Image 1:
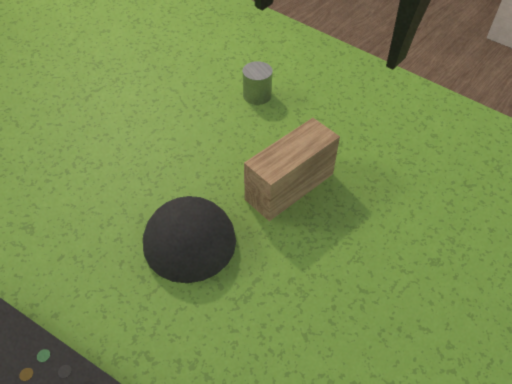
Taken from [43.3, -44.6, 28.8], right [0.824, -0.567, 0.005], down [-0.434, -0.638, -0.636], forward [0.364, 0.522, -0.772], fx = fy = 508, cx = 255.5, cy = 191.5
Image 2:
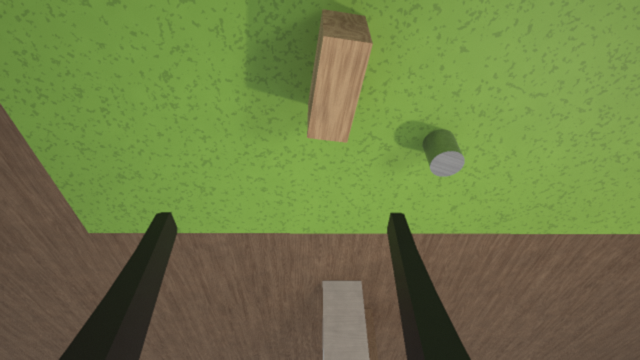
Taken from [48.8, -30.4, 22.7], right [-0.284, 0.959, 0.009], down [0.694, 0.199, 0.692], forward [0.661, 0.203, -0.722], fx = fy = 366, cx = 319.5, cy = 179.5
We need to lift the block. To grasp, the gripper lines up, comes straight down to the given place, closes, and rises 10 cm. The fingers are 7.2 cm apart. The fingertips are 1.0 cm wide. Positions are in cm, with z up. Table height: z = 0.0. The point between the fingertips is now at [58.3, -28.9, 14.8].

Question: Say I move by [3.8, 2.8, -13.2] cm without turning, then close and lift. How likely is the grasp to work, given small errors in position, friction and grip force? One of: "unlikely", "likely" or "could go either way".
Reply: likely

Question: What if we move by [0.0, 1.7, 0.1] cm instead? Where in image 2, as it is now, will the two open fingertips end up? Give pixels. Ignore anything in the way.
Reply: [226, 230] and [435, 230]

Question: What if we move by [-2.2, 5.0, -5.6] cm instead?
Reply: [332, 109] and [496, 110]

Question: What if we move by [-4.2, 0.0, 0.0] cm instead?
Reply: [178, 118] and [454, 119]
